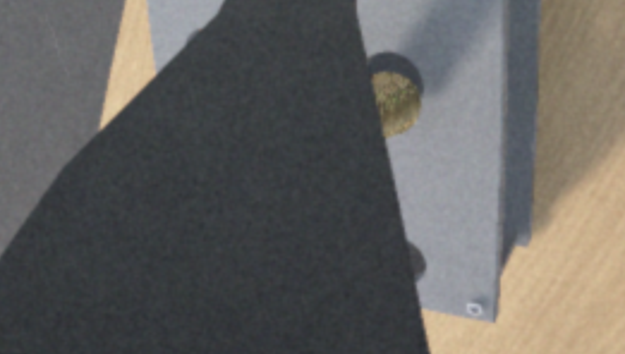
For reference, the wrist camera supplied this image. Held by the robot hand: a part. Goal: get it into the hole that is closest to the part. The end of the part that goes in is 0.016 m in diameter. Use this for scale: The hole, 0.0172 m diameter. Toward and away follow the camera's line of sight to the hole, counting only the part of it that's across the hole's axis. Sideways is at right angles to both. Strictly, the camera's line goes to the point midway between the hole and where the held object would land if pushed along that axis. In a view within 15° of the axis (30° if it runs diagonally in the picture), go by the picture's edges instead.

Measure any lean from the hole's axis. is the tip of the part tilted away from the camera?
yes
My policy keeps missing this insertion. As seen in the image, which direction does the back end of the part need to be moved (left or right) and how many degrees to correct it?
Right, 12 degrees
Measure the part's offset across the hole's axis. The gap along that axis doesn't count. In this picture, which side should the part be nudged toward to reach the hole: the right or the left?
It should be nudged toward the left.
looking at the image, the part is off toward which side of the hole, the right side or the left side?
the right side
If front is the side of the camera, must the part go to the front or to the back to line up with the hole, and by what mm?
To the front, 2 mm.
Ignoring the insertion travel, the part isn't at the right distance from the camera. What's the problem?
It's too far from the camera.
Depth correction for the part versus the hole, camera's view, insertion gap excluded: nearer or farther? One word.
nearer
